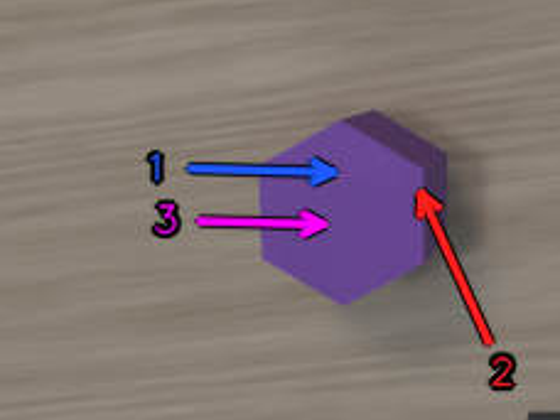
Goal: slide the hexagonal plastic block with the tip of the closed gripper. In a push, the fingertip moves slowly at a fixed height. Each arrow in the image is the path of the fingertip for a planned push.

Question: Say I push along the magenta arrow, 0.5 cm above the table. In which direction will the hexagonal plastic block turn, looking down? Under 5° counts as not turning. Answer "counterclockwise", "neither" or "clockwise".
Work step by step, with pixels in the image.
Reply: The push goes from (200, 221) to (323, 224).
In the image, it goes mostly right.
The center of mass is at (359, 202). Projected to the push's height, it's at (370, 195).
The push's line passes below the center of mass.
Pushing right, below the center of mass, turns it counterclockwise.
Answer: counterclockwise
